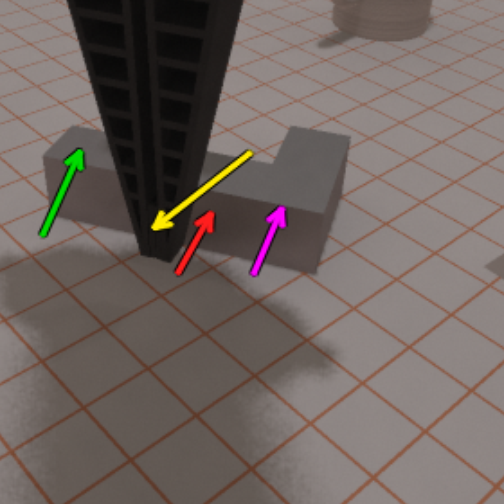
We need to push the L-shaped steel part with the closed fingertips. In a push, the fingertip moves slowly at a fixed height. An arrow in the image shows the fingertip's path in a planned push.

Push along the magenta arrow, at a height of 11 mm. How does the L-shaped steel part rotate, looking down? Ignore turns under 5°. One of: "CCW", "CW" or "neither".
CCW
